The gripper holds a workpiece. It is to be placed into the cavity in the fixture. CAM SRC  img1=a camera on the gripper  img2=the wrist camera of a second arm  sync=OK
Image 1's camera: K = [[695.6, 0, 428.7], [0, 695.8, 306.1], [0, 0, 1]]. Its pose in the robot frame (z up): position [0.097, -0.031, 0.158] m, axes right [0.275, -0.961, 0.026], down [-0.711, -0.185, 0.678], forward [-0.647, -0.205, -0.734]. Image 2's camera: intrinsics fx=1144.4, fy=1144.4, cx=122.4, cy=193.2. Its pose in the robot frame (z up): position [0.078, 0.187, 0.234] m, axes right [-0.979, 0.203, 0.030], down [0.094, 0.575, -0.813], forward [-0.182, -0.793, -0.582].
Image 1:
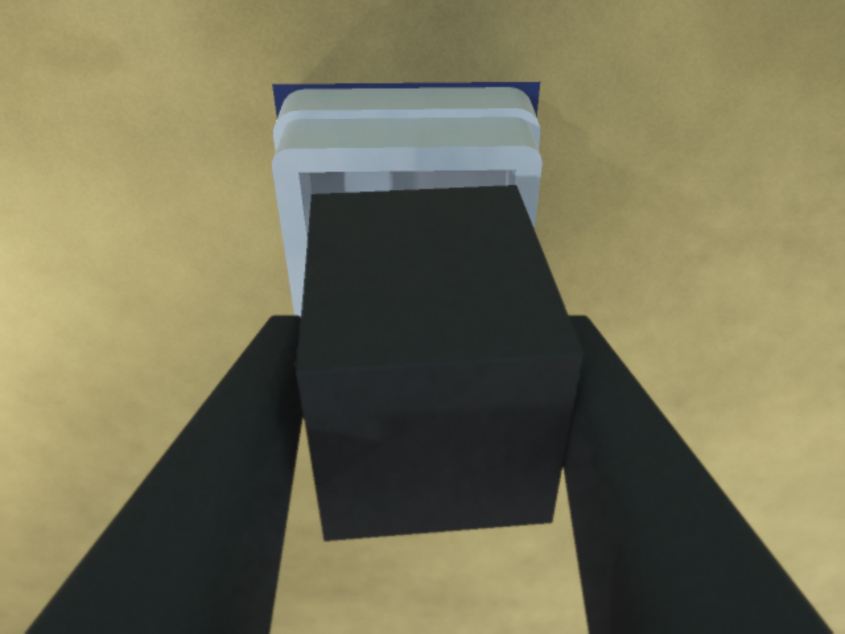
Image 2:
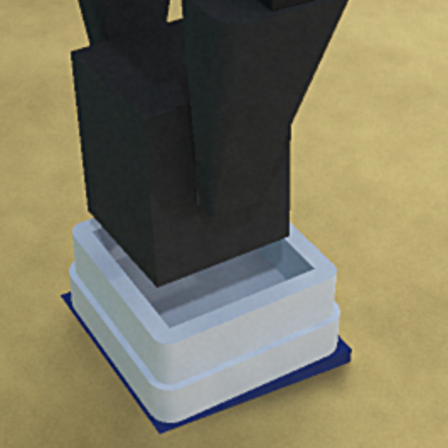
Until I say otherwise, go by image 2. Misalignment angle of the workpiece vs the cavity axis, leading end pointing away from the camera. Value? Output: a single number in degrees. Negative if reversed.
-3

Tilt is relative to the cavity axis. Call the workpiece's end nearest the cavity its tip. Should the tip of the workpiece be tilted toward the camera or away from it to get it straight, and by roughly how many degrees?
Away from the camera, 3°

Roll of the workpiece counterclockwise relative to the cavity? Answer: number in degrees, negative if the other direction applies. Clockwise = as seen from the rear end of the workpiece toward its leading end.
0

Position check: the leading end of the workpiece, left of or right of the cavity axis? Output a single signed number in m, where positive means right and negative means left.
-0.0040

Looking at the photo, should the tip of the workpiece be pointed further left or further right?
It should be pointed further left.

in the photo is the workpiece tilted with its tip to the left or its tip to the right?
right
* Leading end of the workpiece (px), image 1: (416, 272)
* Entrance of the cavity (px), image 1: (409, 261)
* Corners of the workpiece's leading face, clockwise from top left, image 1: (311, 193), (516, 184), (503, 338), (329, 349)
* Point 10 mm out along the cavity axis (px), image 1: (409, 286)
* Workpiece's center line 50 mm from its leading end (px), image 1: (439, 449)
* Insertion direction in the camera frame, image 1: [-0.03, -0.61, 0.79]
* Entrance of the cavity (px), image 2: (200, 249)
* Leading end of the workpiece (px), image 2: (186, 224)
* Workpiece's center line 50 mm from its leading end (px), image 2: (178, 66)
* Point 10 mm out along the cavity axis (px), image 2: (200, 222)
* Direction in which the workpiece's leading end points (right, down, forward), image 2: [0.07, 0.82, 0.56]
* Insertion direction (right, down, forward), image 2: [0.05, 0.79, 0.61]
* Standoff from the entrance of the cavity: 0.0100 m
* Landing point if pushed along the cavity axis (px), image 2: (186, 251)
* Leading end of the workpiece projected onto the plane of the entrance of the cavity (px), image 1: (415, 247)

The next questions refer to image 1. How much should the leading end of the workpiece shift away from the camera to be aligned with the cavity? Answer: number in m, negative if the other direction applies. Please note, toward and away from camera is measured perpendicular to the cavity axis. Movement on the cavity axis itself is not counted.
+0.0037
